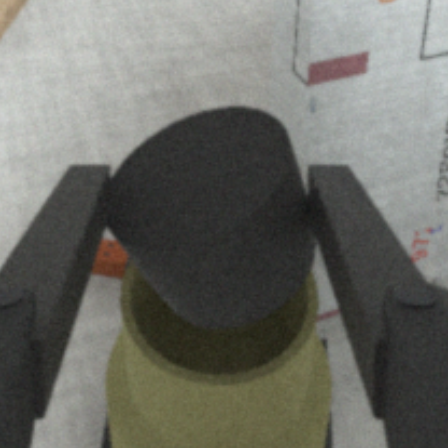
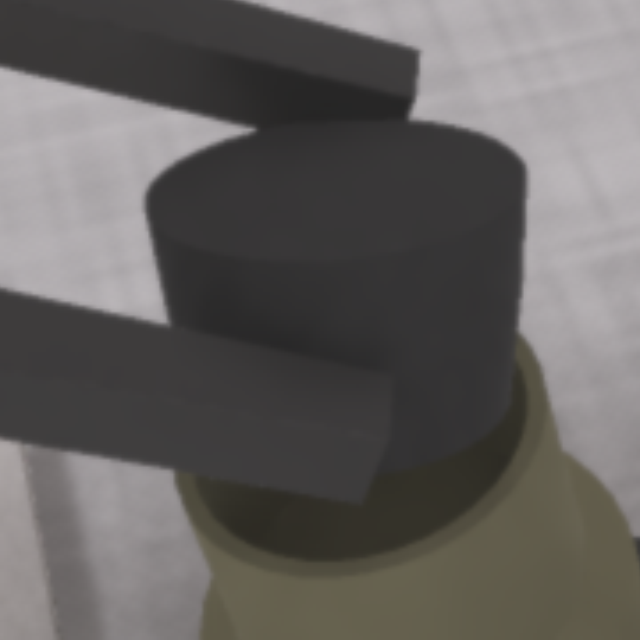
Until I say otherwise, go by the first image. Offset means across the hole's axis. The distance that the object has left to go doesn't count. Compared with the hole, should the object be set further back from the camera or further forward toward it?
Further forward
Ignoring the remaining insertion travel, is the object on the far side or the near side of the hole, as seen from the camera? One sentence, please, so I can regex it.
It is on the far side.
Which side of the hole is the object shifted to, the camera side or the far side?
The far side, 1.6 mm.
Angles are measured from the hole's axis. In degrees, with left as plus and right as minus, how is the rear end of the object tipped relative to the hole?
+21.7°
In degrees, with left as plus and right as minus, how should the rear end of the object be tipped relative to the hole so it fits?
-21.7°
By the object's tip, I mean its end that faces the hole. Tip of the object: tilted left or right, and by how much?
Right by 21.7°
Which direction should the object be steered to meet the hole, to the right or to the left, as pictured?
It should be steered to the left.
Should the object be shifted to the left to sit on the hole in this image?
Yes
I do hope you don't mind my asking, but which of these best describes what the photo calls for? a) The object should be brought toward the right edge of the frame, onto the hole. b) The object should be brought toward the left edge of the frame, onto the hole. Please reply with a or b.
b
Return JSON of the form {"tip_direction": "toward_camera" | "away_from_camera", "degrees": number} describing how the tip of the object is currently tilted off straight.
{"tip_direction": "toward_camera", "degrees": 5.9}
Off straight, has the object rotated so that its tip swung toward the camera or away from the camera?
Toward the camera
